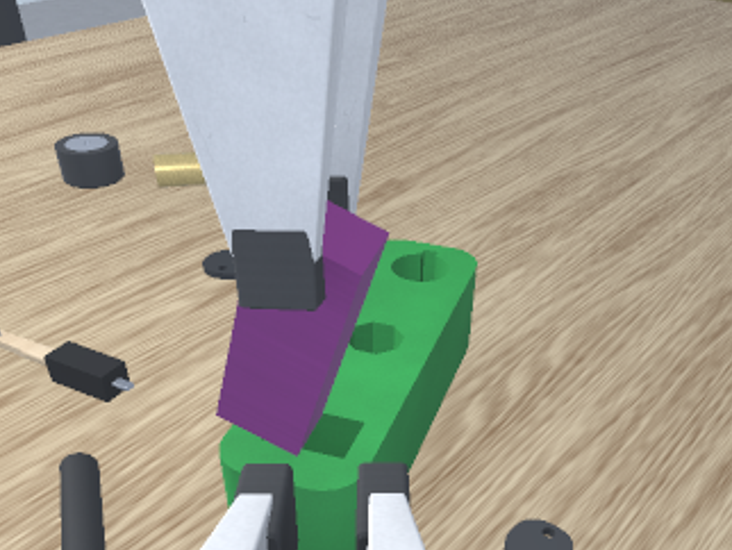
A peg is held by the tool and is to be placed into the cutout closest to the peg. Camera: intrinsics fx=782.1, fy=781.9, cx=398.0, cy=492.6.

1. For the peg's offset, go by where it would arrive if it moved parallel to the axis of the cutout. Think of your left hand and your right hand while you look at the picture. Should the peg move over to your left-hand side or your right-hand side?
It should move over to the right-hand side.
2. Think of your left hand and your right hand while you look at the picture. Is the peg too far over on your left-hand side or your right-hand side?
It's too far over on the left-hand side.
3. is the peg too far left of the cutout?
yes
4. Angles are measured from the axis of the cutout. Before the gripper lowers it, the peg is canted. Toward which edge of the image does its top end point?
Right
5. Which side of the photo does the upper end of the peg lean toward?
The right.
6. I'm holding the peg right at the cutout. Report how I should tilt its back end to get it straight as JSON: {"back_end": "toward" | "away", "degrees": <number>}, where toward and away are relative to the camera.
{"back_end": "away", "degrees": 16}
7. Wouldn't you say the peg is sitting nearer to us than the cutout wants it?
Yes
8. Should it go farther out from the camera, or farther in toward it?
Farther out from the camera, 5.9 mm.
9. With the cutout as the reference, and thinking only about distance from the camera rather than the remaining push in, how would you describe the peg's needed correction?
Further from the camera
